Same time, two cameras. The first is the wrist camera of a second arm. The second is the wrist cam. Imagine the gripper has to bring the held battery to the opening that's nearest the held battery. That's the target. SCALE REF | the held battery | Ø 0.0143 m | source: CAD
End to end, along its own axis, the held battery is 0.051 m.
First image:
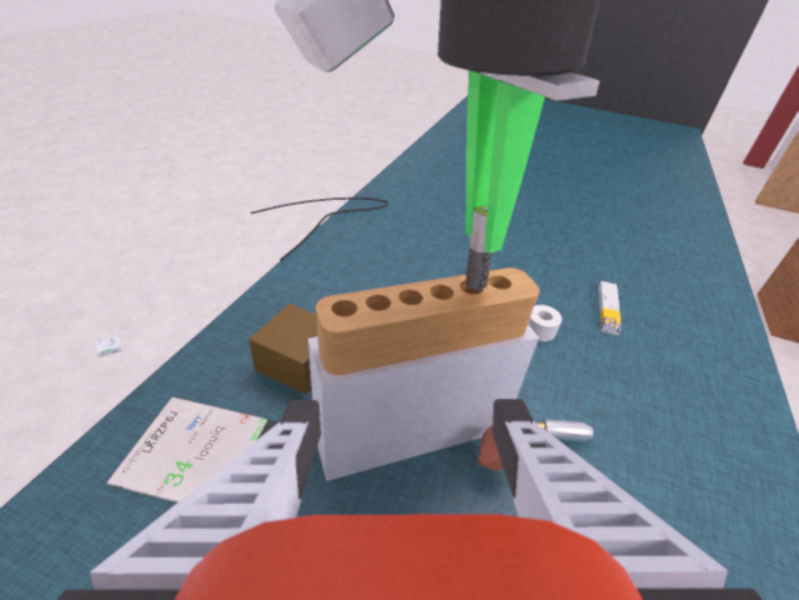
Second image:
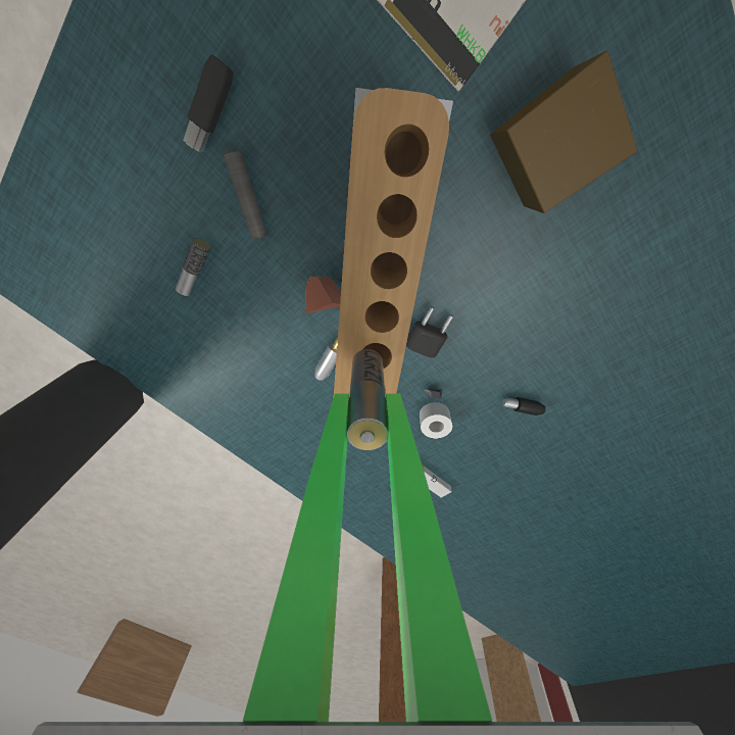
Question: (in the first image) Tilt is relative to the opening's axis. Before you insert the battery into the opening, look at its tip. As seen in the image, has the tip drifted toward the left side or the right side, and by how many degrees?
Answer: The right side, 4 degrees
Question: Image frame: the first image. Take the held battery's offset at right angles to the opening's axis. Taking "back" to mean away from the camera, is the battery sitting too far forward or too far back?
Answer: too far forward
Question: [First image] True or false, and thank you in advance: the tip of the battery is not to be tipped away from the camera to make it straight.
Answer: False
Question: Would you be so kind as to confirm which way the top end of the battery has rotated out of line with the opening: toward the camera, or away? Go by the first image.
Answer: Away
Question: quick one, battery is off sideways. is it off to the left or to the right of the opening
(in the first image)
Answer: to the right
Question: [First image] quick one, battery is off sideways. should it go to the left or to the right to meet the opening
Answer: to the left
